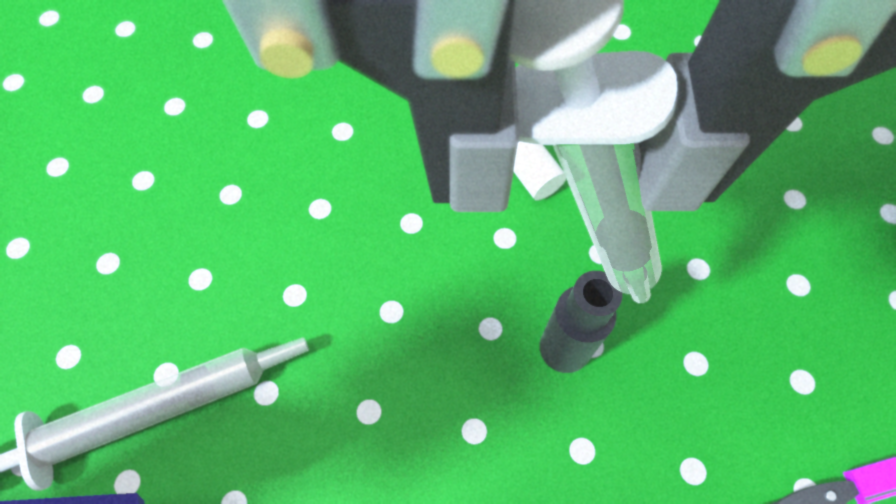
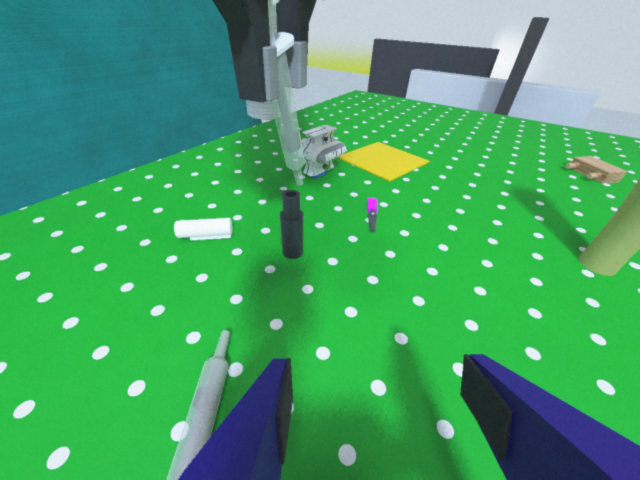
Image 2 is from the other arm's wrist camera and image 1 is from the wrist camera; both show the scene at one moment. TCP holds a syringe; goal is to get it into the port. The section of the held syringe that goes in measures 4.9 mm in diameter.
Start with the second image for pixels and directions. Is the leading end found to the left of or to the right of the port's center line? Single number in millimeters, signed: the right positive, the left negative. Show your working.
Leading end at (299, 183), port at (291, 194)
Gap along the axis ≈ 3.6 mm
Pushed straight in, it lands at (299, 188)
Its miss has a component of 8.9 px to the right
Scale that way ≈ 1.64 px/mm
Offset = 8.9 / 1.64 = 5.4 mm
Answer: 5.4

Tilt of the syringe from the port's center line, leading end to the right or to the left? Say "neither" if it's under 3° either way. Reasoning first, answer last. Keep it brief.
Leading end at (299, 183)
50 mm back along its center line: (283, 108)
If it were straight, that would be at (298, 93)
The difference has a component of 15.2 px to the left
At about 2.08 px/mm, that's 15.2 / 2.08 = 7.3 mm
Its rear end leans asin(7.3 / 50) = 8° that way, so its leading end points to the right
Answer: right

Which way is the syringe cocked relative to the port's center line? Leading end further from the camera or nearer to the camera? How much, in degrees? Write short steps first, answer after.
If it were straight, the syringe would be seen about 62° from end-on
It's seen about 44° from end-on
Its rear end leans 62 - 44 = 18° nearer to the camera, so its leading end points further from the camera
Answer: 18° further

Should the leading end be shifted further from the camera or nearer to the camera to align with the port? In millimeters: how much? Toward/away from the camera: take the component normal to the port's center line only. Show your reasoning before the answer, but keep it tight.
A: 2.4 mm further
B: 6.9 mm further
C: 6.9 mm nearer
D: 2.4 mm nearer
The second image: leading end at (299, 183), port at (291, 194)
The first image: leading end at (641, 294), port at (597, 292)
Let g be the gap along the axis, d the offset away from the second image's camera, and s the offset to the right in the second image
s ≈ 5.5 mm
In the second image it looks 6.5 mm out along the axis: 0.87 g + 0.5 d - 0.01 s = 6.5
In the first image it looks 4.4 mm out along the axis: 0.4 g + 0.79 d - 0.45 s = 4.4
Solving: g = 3.6 mm, d = 6.9 mm
Answer: C
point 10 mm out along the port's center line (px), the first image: (607, 276)
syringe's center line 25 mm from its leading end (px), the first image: (628, 253)
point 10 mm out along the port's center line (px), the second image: (290, 178)
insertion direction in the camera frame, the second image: [-0.04, 0.77, 0.63]
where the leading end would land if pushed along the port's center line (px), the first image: (636, 300)

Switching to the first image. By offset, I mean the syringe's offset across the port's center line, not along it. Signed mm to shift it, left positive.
8.6 mm

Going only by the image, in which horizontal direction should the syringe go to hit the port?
Leftward
